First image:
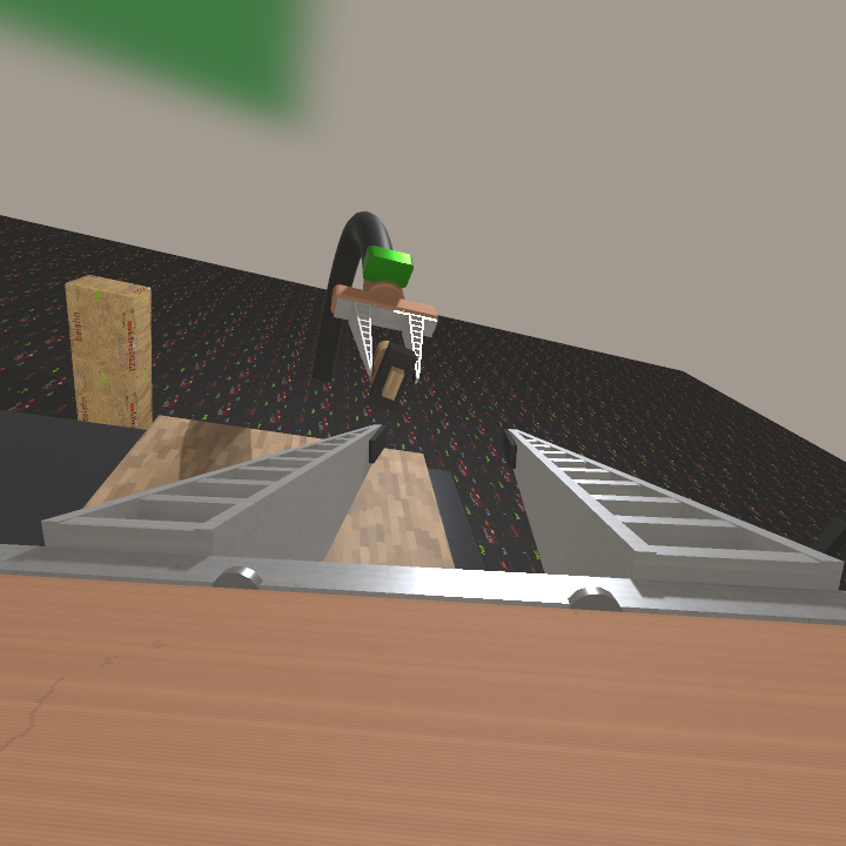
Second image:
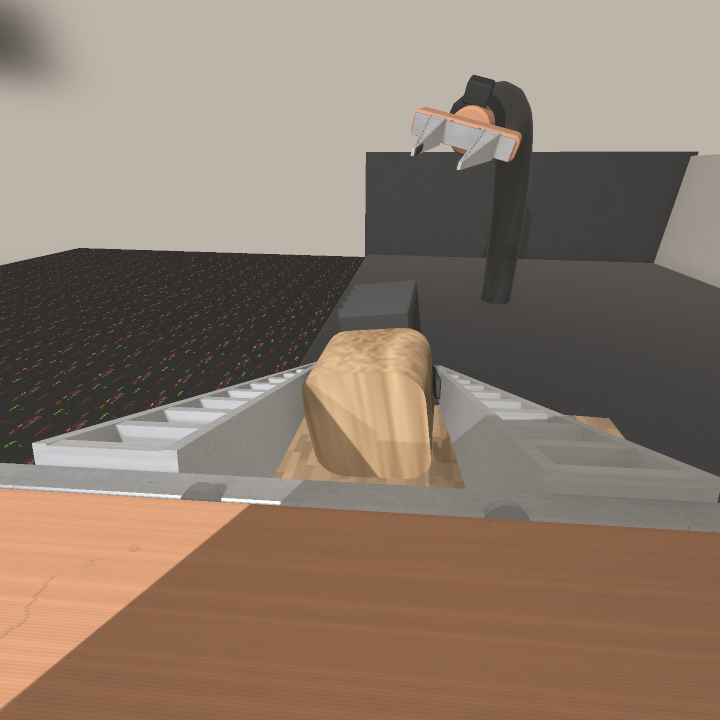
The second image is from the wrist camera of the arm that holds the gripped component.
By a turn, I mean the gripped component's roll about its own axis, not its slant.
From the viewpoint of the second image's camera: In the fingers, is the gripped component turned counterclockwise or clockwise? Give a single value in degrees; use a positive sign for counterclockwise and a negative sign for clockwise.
8
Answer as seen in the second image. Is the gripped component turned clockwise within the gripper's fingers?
no
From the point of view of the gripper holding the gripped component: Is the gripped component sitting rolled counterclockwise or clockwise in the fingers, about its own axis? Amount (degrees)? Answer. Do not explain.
8° counterclockwise
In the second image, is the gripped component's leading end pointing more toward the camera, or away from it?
away
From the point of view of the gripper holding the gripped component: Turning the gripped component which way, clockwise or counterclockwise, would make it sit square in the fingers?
clockwise
